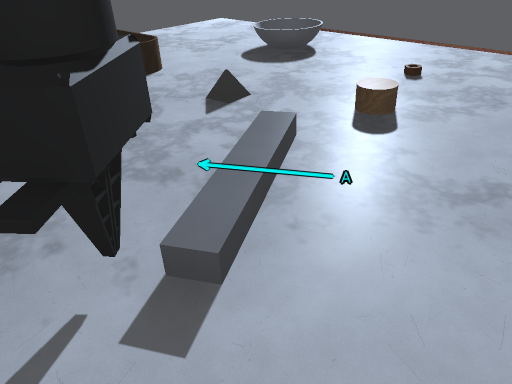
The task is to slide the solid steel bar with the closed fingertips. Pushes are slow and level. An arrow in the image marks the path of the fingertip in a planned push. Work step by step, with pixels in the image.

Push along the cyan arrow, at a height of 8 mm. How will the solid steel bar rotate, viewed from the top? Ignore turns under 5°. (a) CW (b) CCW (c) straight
Center of mass: (247, 174)
Path: (332, 176) to (200, 164)
Looking along the push, its line passes 13 mm right of the center of mass.
Pushing on the right turns it counterclockwise.
Answer: b
